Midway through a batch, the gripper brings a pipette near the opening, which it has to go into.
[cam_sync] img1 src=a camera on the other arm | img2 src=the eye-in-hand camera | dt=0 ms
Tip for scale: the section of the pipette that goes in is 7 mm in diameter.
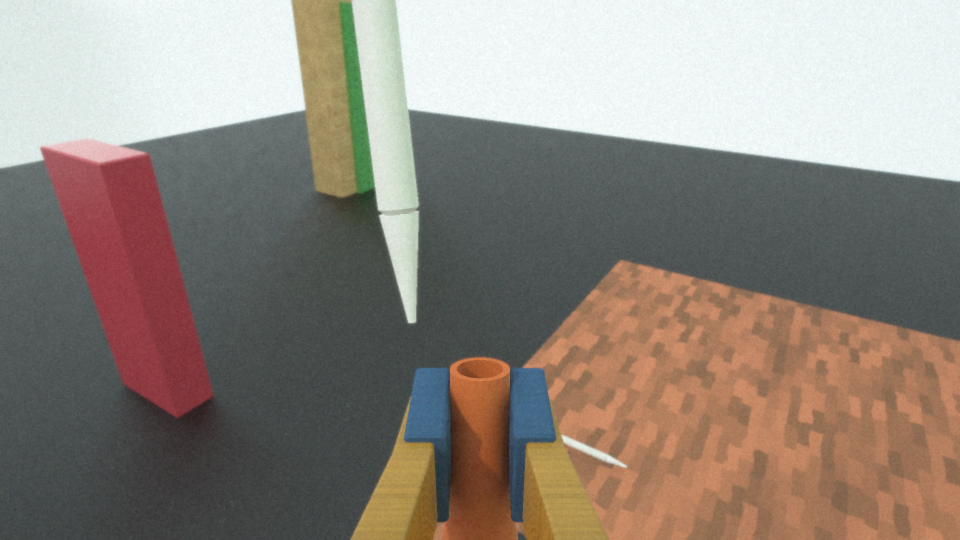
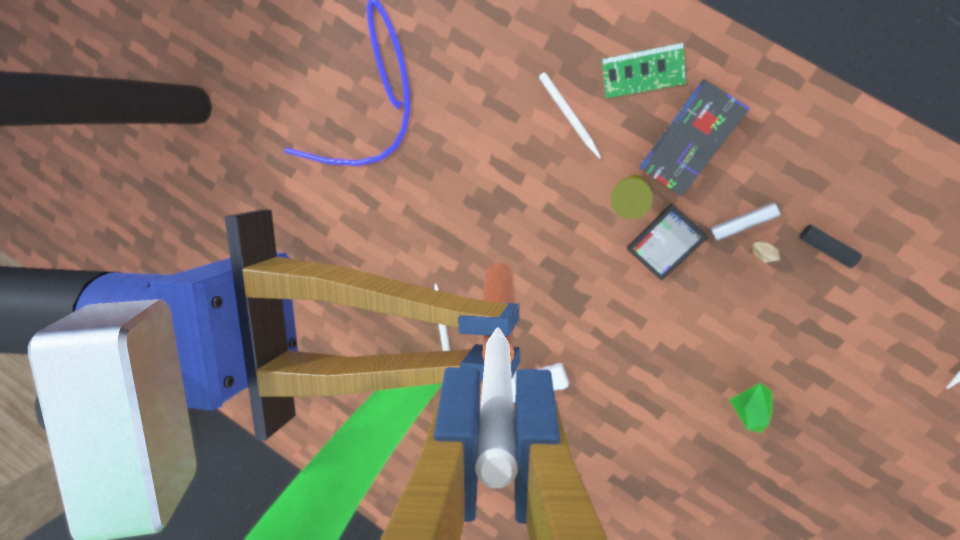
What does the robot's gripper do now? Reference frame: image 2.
Tilt the pipette's rear end 5.0° away from the camera, pivoting on its tip. Shift the pipette 12.7 mm away from the camera. Then push it straight in.
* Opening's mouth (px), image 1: (480, 368)
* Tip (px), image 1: (412, 322)
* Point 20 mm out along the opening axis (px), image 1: (480, 265)
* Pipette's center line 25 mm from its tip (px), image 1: (396, 187)
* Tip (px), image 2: (498, 329)
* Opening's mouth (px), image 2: (498, 353)
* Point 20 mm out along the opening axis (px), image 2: (497, 377)
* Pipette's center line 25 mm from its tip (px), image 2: (497, 350)
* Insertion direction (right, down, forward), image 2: [0.04, -0.23, 0.97]
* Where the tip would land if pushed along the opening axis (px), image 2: (498, 320)
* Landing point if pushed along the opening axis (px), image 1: (413, 368)
